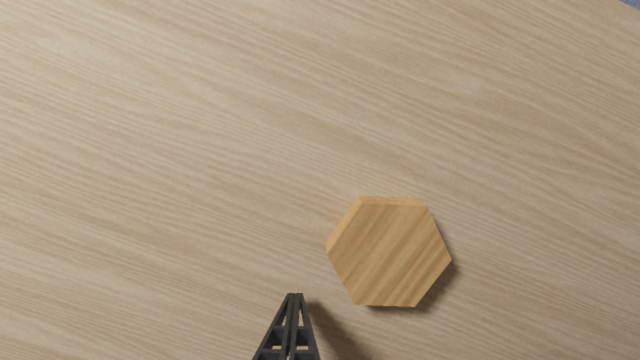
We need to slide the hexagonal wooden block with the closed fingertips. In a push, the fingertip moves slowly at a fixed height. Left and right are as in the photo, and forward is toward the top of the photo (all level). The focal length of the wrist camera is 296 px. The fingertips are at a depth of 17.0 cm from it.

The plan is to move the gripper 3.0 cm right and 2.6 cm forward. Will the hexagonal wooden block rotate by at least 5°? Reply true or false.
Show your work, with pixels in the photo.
The push goes from [295, 297] to [347, 256].
In the photo, it goes mostly right.
The center of mass is at [386, 250].
The push's line passes above the center of mass.
Pushing right, above the center of mass, turns it clockwise.
Answer: true
